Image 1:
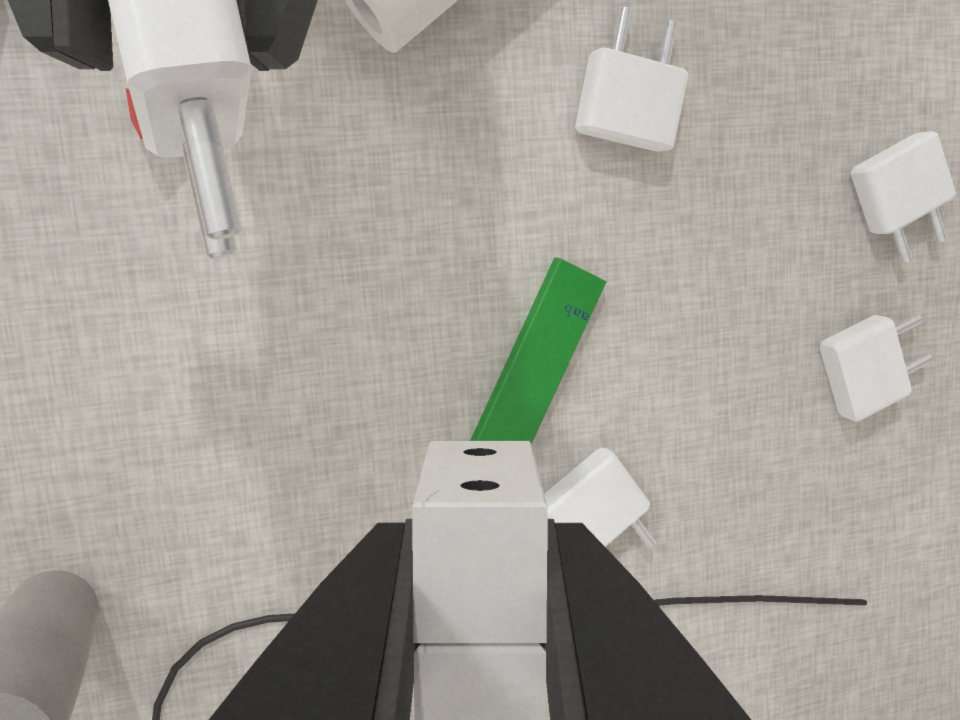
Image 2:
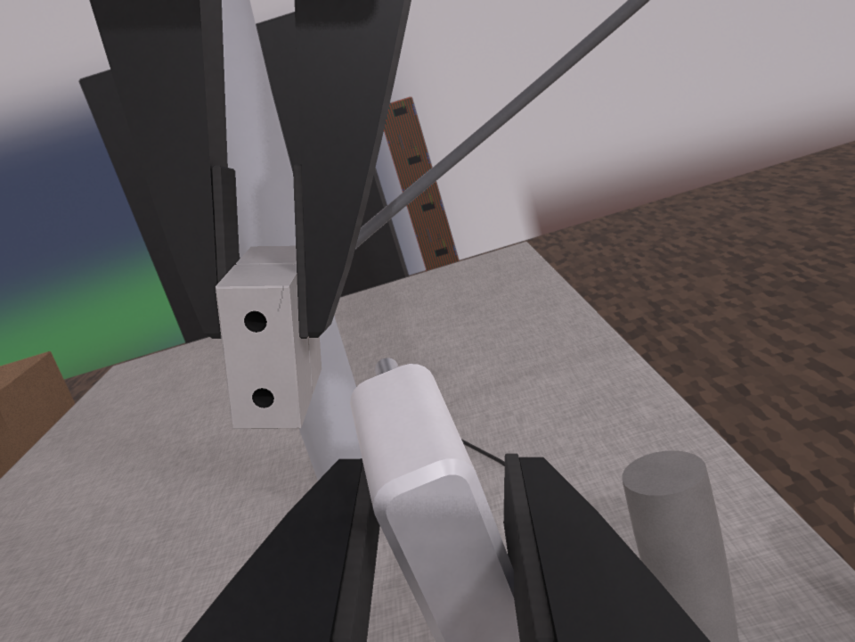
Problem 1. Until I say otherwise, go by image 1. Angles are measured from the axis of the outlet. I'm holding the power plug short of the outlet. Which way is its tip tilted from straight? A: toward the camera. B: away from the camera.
A
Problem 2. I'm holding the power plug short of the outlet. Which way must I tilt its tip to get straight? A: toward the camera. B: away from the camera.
B
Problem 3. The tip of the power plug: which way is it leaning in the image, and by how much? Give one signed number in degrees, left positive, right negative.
-11°
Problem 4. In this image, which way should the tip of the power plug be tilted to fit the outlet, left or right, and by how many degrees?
Left, 11 degrees
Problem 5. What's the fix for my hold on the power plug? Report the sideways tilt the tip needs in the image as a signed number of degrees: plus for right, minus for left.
-11°
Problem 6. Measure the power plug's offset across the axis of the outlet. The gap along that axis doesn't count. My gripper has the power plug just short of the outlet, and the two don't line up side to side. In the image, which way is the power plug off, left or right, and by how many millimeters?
Left, 34.5 mm
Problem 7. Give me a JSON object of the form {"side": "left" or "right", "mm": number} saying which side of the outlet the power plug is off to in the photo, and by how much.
{"side": "left", "mm": 34.5}
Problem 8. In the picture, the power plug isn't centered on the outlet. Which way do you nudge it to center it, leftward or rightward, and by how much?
Rightward, 34.5 mm
